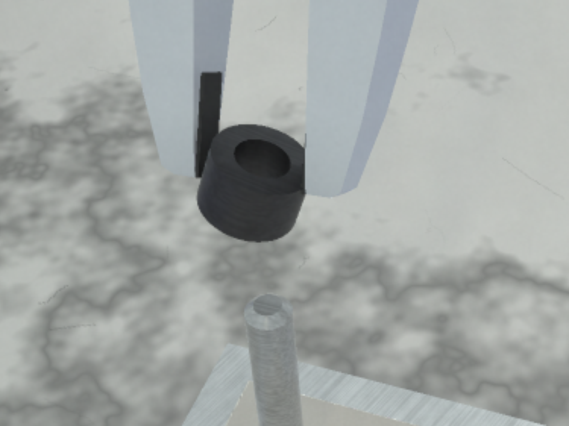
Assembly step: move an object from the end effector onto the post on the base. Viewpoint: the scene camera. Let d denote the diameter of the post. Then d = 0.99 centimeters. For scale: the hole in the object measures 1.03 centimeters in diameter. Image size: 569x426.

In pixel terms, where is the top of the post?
(267, 304)
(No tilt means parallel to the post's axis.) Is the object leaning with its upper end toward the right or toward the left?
Its upper end is leaning toward the right.
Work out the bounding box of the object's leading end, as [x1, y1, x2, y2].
[196, 172, 295, 243]
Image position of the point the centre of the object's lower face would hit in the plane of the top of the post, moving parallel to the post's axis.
(259, 312)
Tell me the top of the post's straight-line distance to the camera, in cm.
23.3 cm
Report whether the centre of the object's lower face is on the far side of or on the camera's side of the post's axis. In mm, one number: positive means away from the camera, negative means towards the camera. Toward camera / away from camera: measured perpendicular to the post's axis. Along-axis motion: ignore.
-1.8
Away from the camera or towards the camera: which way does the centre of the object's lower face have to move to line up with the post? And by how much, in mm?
1.8 mm away
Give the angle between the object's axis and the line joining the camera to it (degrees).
49
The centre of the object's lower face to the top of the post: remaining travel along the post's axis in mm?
28.7 mm
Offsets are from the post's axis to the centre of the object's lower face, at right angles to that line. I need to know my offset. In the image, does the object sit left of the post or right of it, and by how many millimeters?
Left of it, 1.8 mm
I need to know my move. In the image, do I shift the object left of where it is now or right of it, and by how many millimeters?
Right of it, 1.8 mm
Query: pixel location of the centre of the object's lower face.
(246, 206)
